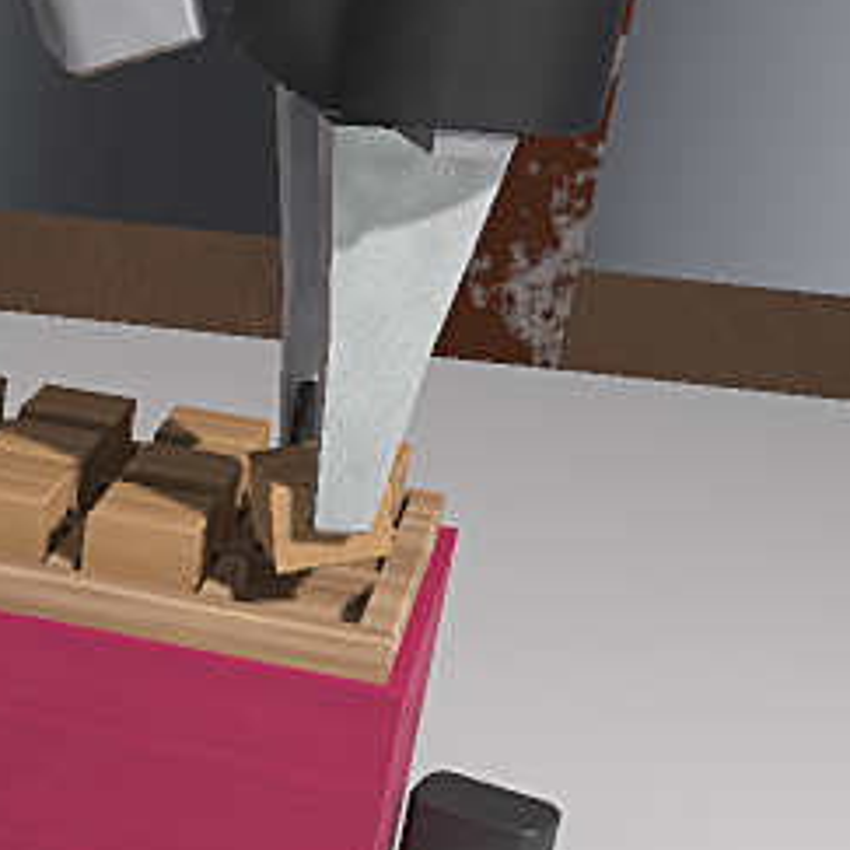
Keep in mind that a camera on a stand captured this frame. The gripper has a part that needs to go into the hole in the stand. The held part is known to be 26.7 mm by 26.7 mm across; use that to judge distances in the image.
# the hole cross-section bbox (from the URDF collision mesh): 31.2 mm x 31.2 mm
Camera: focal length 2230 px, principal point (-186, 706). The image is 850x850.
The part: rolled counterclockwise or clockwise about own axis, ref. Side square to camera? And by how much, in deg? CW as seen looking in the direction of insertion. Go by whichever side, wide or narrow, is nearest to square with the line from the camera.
counterclockwise, 11°

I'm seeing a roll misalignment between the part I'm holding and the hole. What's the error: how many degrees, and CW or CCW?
21° CCW

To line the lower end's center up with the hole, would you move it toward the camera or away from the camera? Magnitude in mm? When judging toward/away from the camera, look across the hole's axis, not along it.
Hard to tell from this view: somewhere between 4 mm toward and 6 mm away. A closer look or another angle would help.

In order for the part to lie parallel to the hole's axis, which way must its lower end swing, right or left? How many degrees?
left, 12°

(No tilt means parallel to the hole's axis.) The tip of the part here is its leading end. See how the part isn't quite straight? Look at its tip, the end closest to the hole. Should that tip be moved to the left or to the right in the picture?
Left
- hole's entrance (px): (302, 590)
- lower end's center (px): (321, 545)
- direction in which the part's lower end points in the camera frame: [0.16, 0.89, 0.44]
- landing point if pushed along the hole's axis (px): (313, 592)
